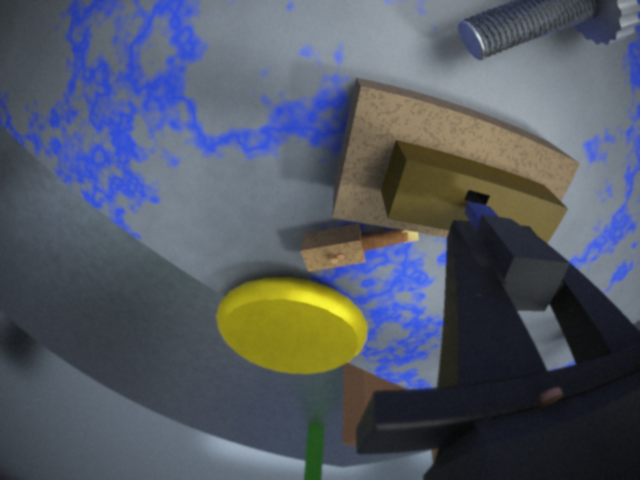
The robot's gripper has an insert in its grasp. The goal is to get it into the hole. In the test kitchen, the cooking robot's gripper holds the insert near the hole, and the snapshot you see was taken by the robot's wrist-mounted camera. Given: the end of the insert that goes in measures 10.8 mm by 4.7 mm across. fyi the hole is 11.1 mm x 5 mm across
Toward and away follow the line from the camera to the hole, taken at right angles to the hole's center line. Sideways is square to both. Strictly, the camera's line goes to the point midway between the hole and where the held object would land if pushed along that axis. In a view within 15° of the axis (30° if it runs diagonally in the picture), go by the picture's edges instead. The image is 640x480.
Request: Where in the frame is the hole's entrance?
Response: (477, 197)

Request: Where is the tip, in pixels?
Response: (474, 206)

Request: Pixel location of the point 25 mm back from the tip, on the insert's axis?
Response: (497, 236)

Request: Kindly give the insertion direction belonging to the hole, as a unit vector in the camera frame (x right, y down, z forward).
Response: [0.05, -0.61, 0.79]

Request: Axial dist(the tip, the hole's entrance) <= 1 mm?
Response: Yes

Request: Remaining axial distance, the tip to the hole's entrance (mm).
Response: 0.7 mm

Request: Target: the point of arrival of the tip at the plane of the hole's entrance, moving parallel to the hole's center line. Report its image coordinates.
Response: (474, 205)

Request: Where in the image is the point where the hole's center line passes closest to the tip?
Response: (478, 198)

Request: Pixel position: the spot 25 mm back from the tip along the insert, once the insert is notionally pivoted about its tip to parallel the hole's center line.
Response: (499, 245)

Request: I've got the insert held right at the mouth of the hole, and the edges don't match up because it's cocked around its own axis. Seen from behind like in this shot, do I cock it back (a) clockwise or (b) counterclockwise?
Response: a

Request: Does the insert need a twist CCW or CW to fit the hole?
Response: It needs a 7° twist CW.

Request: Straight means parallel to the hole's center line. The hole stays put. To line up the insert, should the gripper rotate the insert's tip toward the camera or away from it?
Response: Rotate the tip 9° toward the camera.

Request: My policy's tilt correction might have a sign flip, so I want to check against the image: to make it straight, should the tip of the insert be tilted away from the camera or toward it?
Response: The tip should be tilted toward the camera.

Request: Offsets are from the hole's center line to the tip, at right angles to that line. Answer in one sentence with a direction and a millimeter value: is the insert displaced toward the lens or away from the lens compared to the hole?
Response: It is displaced 2.1 mm away from the lens.

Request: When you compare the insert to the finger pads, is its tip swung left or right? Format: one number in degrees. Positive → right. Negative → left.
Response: 6
